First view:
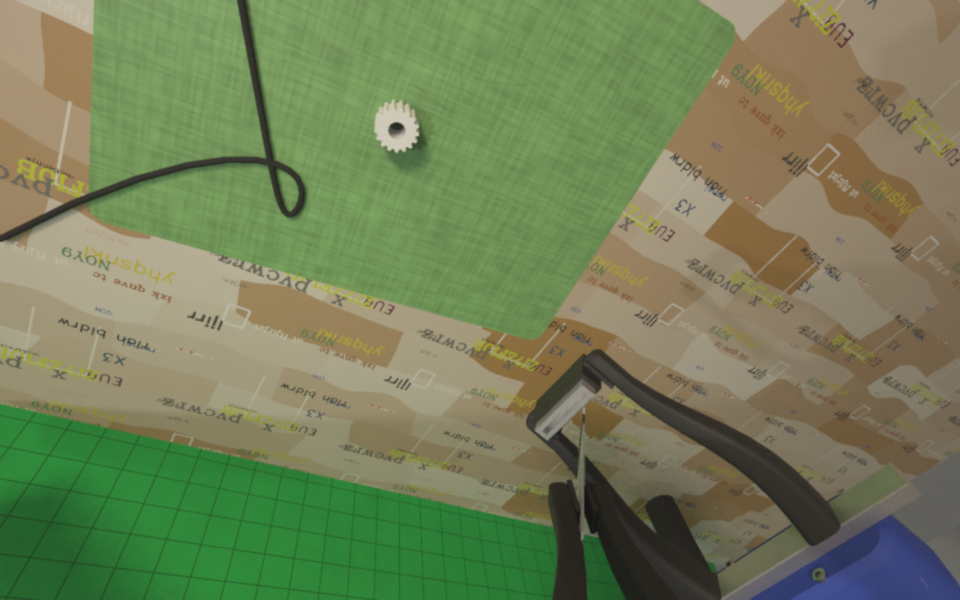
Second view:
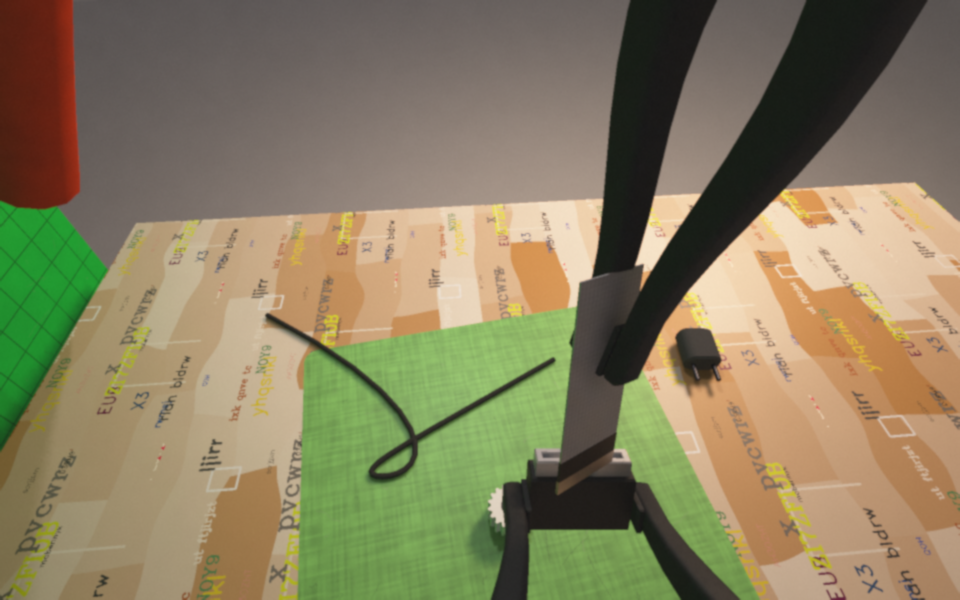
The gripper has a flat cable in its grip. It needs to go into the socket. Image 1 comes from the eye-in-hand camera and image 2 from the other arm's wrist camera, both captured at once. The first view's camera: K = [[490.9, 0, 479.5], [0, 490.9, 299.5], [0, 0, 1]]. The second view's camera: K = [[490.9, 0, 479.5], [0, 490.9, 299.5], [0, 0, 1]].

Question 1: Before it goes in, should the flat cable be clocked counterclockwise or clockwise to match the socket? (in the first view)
clockwise
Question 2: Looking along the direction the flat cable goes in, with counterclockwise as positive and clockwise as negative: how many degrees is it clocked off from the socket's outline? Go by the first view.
36°
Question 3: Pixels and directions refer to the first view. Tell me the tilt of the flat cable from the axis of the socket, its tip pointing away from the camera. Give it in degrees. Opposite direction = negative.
-1
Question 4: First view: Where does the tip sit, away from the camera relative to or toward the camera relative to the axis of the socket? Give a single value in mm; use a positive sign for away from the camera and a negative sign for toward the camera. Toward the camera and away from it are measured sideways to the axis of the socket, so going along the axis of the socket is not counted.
7
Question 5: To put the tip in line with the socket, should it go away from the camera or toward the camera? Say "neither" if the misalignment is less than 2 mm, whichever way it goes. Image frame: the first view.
Toward
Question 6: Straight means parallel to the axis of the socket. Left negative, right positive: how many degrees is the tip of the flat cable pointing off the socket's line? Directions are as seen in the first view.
-2°
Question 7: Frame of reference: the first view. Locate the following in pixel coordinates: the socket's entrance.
x=564, y=414
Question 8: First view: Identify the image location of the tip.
x=581, y=432
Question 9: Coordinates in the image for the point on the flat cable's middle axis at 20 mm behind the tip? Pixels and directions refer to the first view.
x=580, y=467
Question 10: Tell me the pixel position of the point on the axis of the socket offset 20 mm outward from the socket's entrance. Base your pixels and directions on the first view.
x=559, y=445
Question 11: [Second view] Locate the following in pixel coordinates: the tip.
x=585, y=476
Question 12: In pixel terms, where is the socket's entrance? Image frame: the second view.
x=582, y=454
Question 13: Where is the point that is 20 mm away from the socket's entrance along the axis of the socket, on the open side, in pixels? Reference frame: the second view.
x=589, y=395
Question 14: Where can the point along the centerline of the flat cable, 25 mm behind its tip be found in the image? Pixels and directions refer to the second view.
x=595, y=398
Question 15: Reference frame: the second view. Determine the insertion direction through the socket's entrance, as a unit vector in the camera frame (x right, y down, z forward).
[-0.02, 0.93, 0.36]
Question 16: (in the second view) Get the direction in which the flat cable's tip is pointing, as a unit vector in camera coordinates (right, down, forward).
[-0.02, 0.92, 0.40]
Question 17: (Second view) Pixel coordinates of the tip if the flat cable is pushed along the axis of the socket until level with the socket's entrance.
x=584, y=477
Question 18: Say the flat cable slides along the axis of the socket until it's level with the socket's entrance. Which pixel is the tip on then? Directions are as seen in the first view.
x=581, y=432
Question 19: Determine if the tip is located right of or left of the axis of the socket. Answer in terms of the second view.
Right
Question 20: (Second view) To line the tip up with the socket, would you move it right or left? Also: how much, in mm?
Left, 1 mm
